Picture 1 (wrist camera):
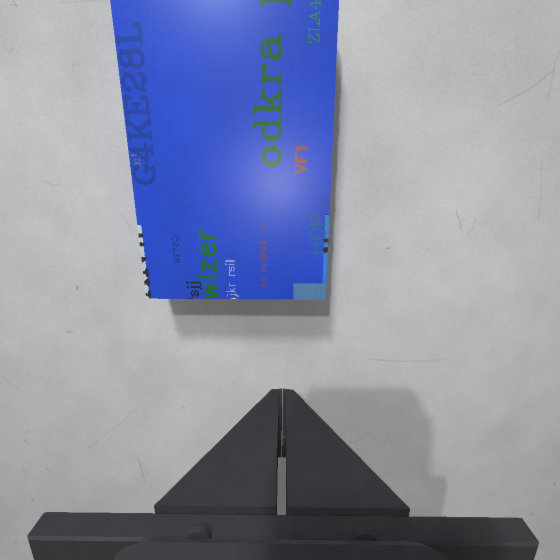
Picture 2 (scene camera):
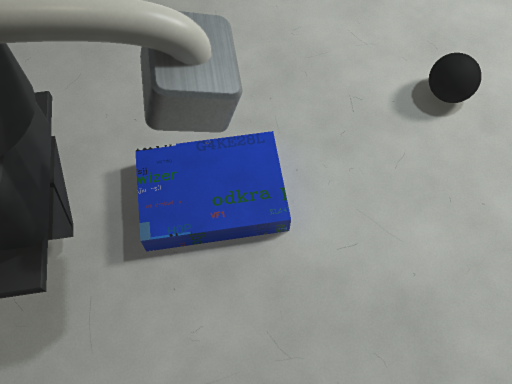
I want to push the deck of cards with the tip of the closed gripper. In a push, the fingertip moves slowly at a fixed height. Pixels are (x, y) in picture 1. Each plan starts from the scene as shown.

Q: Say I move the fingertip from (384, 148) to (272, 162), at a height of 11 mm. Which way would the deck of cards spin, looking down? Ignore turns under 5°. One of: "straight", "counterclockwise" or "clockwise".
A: straight

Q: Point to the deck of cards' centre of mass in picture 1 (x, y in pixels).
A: (234, 166)

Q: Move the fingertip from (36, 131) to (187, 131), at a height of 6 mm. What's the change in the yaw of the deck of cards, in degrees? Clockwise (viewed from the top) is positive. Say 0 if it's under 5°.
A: 8

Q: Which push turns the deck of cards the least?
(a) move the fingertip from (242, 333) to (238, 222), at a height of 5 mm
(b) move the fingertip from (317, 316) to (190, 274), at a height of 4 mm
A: (a)

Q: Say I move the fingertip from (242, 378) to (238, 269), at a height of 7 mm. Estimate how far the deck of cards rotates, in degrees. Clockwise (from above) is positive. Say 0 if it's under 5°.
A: 0

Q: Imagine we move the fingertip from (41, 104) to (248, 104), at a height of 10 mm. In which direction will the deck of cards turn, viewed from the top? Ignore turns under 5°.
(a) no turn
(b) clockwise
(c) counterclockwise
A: b

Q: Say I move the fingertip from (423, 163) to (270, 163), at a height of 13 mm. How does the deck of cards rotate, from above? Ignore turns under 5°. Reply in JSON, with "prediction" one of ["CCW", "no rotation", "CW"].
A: {"prediction": "no rotation"}

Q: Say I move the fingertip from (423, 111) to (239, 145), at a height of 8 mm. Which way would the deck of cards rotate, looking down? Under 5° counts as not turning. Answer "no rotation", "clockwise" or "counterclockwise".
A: counterclockwise
